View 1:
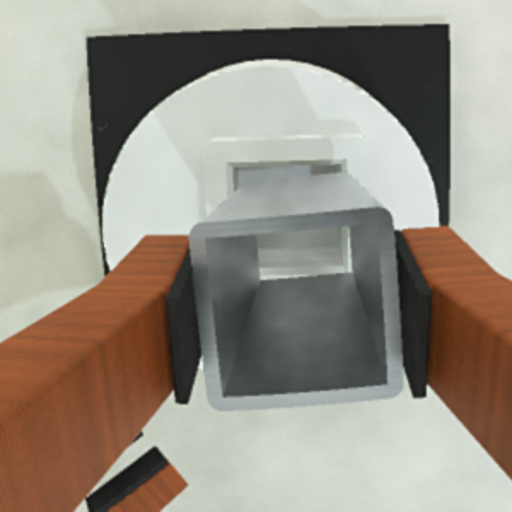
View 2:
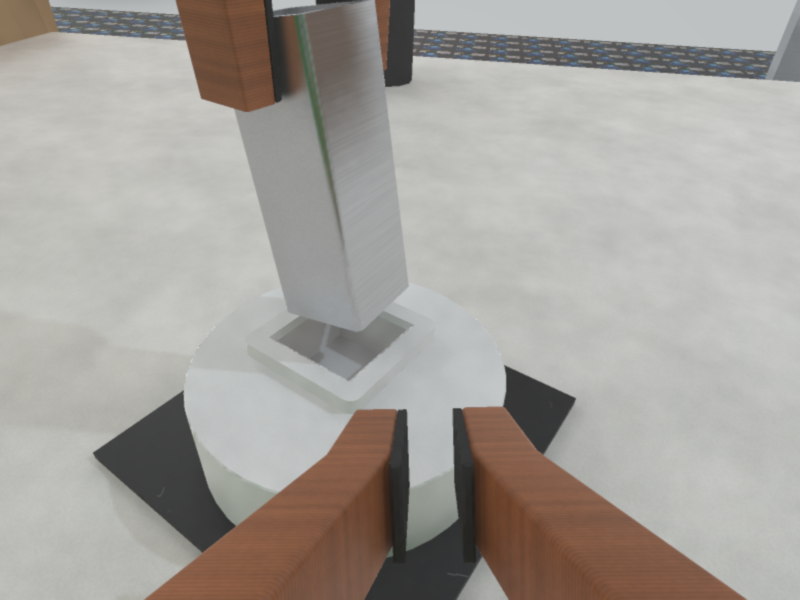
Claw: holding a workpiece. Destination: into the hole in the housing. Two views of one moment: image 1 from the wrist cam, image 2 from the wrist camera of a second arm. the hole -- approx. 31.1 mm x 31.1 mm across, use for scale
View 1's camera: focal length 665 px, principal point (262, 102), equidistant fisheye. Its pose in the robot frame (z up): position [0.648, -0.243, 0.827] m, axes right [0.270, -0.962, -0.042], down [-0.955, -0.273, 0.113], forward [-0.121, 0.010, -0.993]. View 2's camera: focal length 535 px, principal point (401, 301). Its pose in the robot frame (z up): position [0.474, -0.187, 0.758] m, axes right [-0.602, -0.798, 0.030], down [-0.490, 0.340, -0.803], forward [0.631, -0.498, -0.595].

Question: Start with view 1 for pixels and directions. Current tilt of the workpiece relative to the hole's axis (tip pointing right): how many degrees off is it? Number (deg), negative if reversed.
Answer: 1.1
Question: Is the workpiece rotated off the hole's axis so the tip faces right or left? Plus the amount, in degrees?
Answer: 1.1° right
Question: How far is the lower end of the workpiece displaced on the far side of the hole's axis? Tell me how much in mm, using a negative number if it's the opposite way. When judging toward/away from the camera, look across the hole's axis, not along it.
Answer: 0
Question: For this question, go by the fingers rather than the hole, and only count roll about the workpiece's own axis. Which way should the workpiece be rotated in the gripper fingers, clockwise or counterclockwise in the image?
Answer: Clockwise
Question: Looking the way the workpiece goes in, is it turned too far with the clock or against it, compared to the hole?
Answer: Against it
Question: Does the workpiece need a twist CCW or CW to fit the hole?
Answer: It needs a 3.8° twist CW.
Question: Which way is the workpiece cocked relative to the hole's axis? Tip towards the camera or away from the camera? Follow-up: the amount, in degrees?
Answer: 9.1° away
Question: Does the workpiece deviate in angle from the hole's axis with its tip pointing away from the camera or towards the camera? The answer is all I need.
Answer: Away
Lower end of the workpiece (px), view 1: (302, 231)
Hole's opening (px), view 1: (288, 219)
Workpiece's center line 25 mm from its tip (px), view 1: (301, 247)
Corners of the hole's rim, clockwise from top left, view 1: (232, 168), (341, 165), (342, 268), (237, 270)
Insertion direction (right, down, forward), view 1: [0.04, -0.11, 0.99]
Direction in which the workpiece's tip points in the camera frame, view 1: [0.07, 0.04, 1.00]
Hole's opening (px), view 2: (342, 331)
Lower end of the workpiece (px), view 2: (349, 297)
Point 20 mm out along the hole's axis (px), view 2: (340, 282)
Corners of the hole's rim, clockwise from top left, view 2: (276, 336), (337, 293), (407, 325), (348, 376)
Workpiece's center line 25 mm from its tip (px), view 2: (335, 228)
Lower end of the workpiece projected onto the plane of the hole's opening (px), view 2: (350, 325)
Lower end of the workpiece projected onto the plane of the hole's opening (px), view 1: (301, 219)
